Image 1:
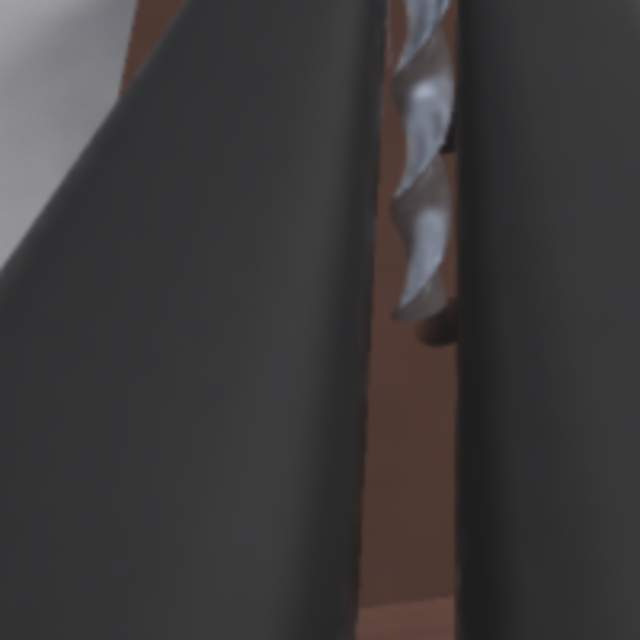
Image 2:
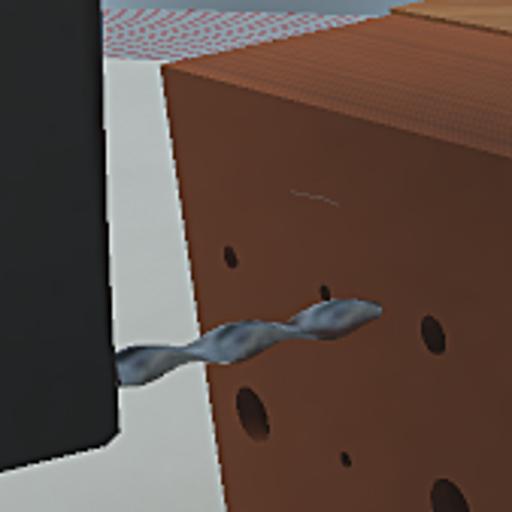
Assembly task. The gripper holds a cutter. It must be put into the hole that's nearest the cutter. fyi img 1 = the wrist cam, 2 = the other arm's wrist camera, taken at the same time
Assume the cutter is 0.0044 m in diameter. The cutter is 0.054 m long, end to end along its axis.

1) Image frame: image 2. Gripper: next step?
Swing the cutter's tail end 4 degrees toward the bottom of the picture and 13 degrees nearer to the camera, pivoting on its leading end. Move the cutter 4.8 mm toward the bottom of the picture and 2.1 mm further from the camera. Then guide it straight in.
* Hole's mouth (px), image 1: (443, 322)
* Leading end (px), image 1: (418, 308)
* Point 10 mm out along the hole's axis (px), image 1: (412, 229)
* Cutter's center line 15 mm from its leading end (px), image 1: (420, 152)
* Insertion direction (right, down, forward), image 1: [0.23, 0.81, 0.54]
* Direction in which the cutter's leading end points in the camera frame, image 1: [0.00, 0.83, 0.55]
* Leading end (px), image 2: (376, 309)
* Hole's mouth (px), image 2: (433, 335)
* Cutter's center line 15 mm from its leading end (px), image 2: (247, 340)
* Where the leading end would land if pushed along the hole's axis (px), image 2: (429, 292)
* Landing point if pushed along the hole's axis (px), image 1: (441, 376)
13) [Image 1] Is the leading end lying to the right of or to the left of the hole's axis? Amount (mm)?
1.4 mm left
